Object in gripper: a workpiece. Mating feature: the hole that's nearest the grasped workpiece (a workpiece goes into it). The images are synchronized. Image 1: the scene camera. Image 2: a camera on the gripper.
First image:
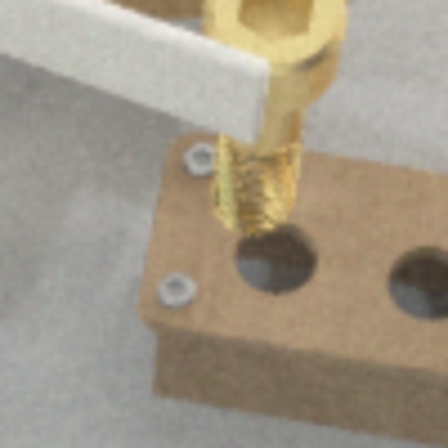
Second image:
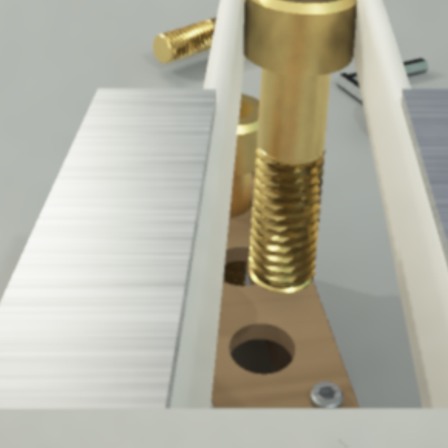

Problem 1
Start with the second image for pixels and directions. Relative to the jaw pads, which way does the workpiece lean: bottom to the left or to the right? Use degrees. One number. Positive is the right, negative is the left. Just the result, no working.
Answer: -4
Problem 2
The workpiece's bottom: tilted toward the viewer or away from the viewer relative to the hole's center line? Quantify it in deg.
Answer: 0 deg
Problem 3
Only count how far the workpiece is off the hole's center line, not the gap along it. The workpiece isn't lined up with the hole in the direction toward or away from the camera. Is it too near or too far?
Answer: Too near
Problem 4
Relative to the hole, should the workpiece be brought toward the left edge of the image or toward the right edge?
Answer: It should be brought toward the left edge.
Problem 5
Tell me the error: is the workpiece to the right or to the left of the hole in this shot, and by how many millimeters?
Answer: To the right, 3 millimeters
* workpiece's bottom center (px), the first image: (251, 200)
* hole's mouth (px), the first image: (275, 257)
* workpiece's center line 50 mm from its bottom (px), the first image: (274, 21)
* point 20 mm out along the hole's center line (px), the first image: (285, 193)
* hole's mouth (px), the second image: (262, 347)
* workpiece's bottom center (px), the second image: (281, 272)
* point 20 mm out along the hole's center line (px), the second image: (268, 251)
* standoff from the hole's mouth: 19 mm
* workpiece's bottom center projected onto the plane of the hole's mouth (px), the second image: (274, 365)
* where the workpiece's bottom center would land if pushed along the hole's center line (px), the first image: (244, 260)
